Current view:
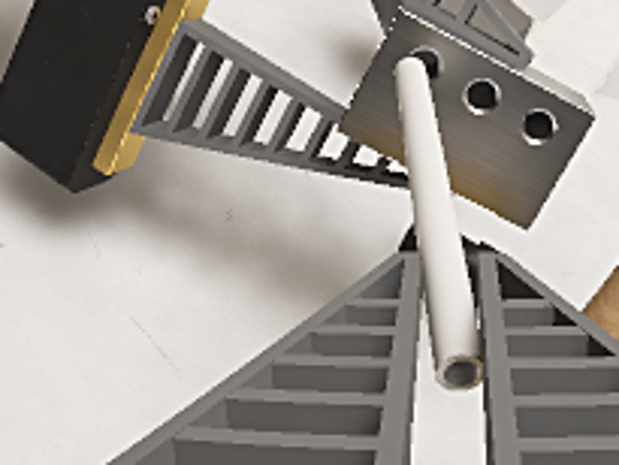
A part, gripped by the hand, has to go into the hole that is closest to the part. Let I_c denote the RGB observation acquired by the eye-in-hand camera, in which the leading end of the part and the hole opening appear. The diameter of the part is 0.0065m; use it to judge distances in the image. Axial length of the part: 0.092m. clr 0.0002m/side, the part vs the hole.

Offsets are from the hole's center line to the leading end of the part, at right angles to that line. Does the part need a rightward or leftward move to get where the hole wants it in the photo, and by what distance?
Rightward, 3 mm

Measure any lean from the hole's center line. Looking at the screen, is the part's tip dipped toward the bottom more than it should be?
No

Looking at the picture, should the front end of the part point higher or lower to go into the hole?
lower

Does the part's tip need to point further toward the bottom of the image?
Yes

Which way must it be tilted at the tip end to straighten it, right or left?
right
